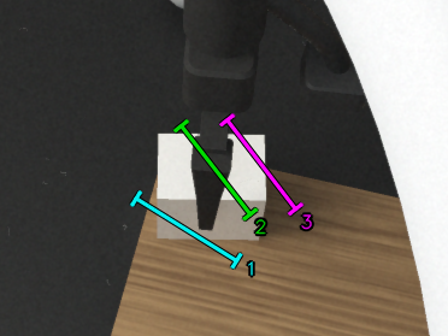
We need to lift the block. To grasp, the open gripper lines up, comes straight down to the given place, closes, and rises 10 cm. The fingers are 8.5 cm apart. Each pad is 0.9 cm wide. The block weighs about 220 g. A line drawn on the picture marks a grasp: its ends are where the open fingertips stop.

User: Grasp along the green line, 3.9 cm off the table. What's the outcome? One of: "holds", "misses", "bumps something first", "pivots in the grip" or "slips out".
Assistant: bumps something first
